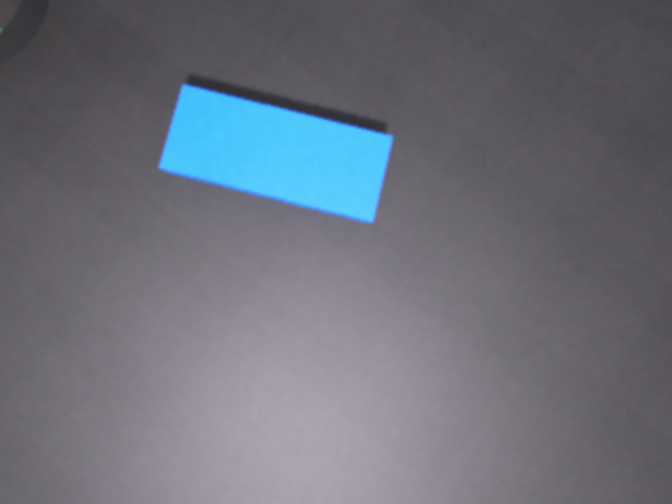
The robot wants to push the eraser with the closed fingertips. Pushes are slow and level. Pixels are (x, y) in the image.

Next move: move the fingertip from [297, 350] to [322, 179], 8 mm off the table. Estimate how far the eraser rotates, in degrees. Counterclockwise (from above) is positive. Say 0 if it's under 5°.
19
